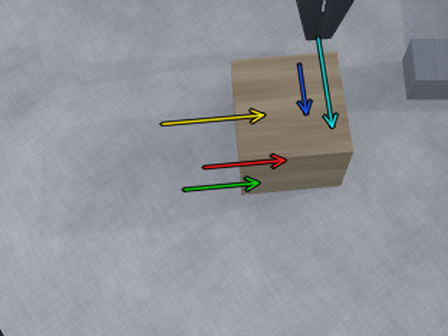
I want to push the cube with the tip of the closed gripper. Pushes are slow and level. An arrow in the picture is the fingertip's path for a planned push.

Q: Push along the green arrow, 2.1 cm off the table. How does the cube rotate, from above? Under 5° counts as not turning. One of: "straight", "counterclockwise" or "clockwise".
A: counterclockwise
